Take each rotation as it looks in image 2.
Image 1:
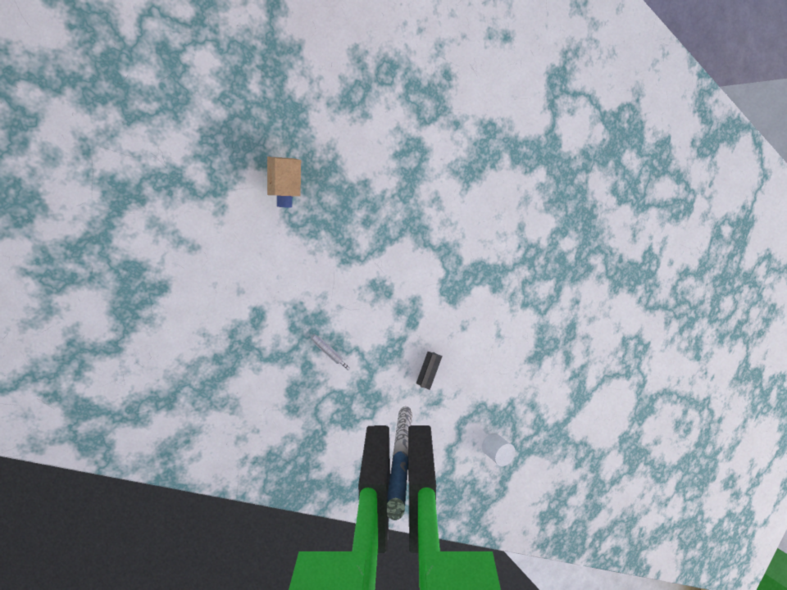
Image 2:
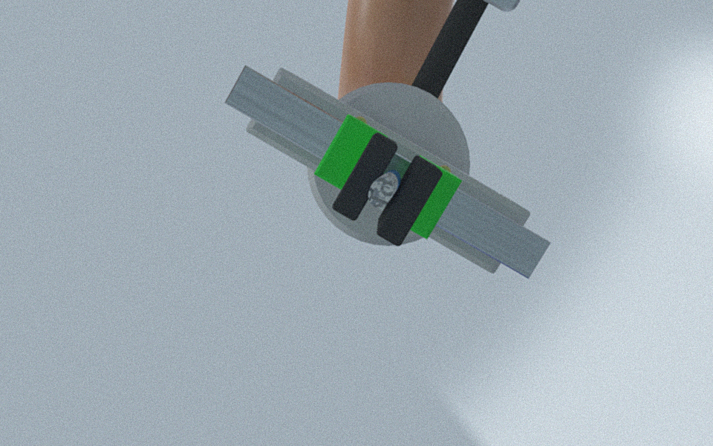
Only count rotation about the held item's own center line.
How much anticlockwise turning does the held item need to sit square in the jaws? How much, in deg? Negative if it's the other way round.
-7

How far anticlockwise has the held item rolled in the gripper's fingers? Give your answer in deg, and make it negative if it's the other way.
7
